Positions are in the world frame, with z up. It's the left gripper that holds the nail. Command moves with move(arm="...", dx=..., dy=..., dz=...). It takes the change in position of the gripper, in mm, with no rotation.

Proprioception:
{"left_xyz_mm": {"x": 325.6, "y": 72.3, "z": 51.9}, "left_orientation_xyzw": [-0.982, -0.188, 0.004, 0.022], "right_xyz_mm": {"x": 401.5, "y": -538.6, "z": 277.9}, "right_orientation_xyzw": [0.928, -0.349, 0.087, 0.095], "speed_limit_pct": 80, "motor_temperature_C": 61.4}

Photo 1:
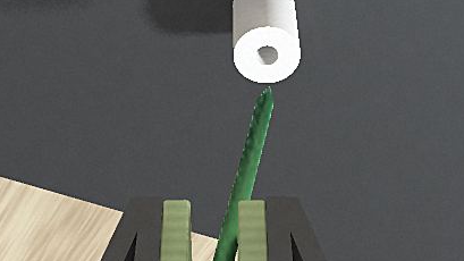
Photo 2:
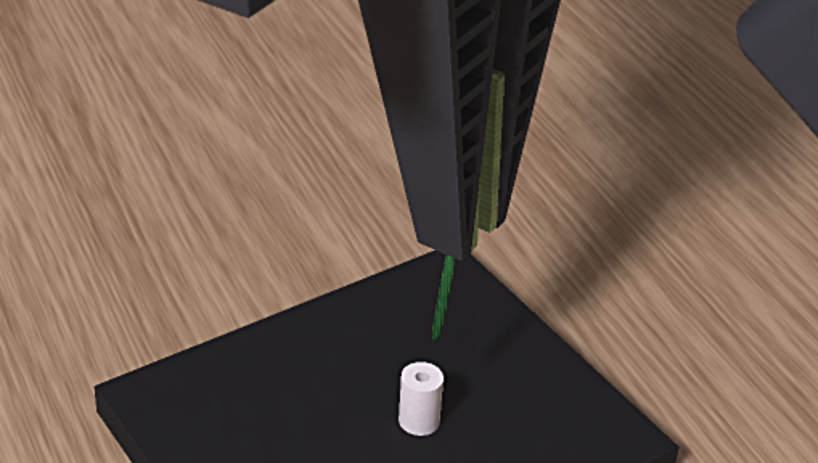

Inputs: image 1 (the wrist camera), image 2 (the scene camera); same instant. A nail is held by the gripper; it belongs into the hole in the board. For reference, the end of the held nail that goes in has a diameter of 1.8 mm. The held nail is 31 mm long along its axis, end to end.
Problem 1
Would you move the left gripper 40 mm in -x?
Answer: move(arm="left", dx=-40.0, dy=0.0, dz=0.0)
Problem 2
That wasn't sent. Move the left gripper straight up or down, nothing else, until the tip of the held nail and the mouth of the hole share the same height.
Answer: move(arm="left", dx=0.0, dy=0.0, dz=-9.4)
